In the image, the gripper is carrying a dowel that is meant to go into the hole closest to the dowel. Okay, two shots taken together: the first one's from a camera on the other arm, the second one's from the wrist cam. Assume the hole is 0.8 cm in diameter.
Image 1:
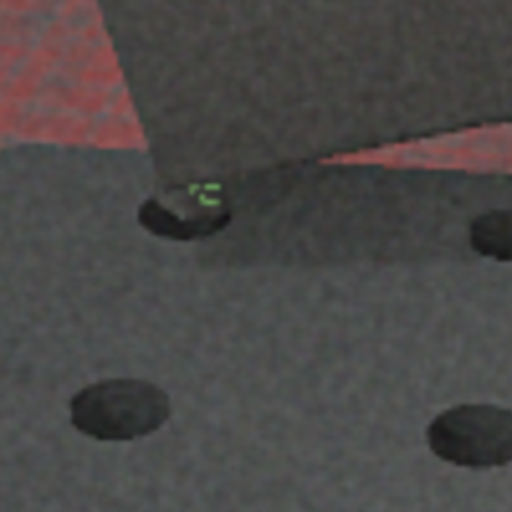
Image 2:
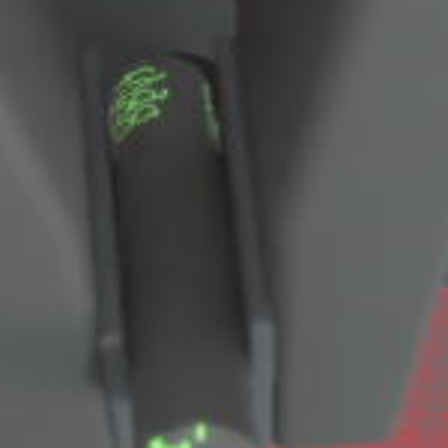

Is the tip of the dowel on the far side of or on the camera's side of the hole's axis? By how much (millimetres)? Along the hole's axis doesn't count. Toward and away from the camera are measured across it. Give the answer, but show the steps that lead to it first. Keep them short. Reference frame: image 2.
Image 2: tip at [159, 92], hole at [177, 95]
Image 1: tip at [195, 200], hole at [185, 213]
Let g be the gap along the axis, d the offset away from image 2's camera, and s the offset to the right in image 2
s ≈ -1.2 mm
In image 2 it looks -0.4 mm out along the axis: 0.61 g + 0.79 d + 0.01 s = -0.4
In image 1 it looks 1.0 mm out along the axis: 0.84 g + 0.01 d - 0.54 s = 1.0
Solving: g = 0.4 mm, d = -0.8 mm
So: camera's side, 0.8 mm
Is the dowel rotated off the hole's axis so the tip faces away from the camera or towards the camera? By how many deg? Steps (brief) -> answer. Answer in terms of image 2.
Tip at [159, 92]
30 mm back along its center line: [188, 361]
If it were straight, that would be at [196, 392]
The difference has a component of 30.7 px towards the camera
At about 11.21 px/mm, that's 30.7 / 11.21 = 2.7 mm
Its back end leans asin(2.7 / 30) = 5° that way, so its tip points away from the camera
So: away, 5°
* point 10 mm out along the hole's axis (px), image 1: [180, 110]
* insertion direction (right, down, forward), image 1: [0.01, 0.84, 0.54]
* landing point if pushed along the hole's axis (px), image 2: [159, 88]
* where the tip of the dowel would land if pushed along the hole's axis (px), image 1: [195, 204]
